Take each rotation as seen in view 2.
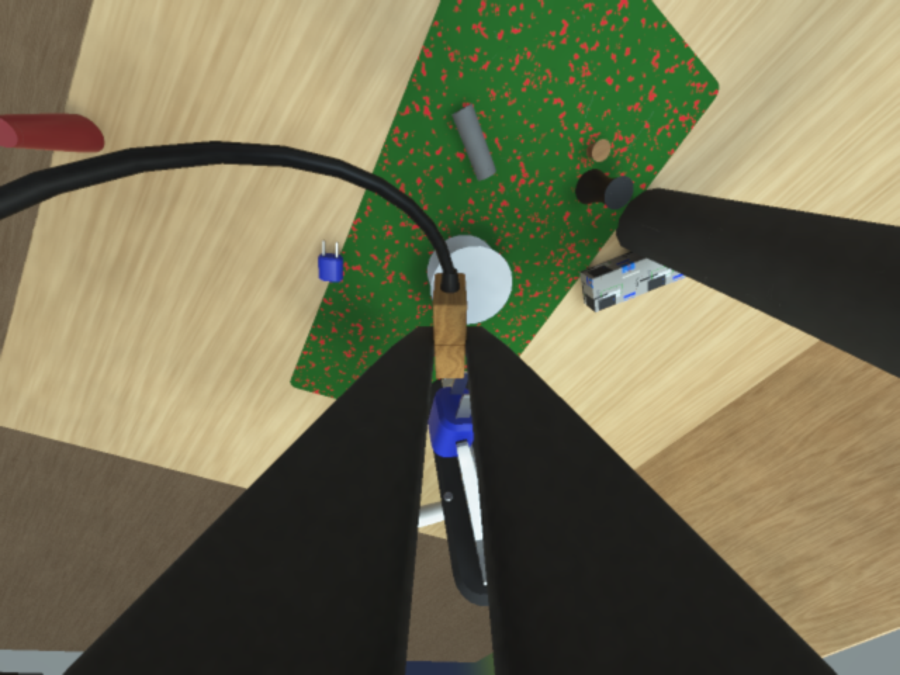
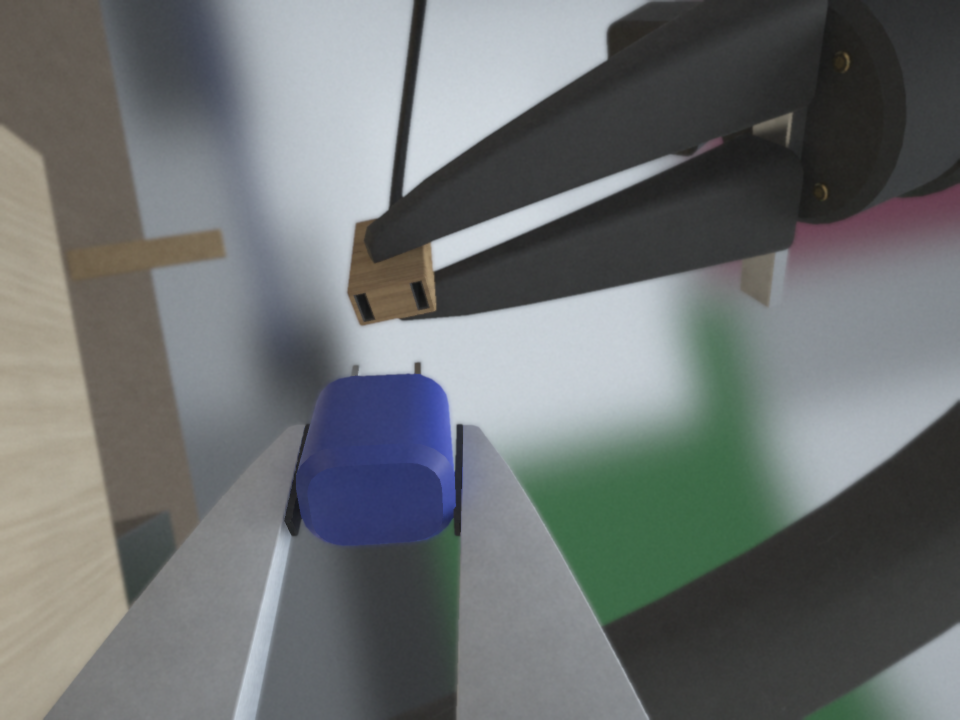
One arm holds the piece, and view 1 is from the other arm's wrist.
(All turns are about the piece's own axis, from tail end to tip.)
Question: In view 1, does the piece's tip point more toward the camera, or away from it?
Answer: Toward
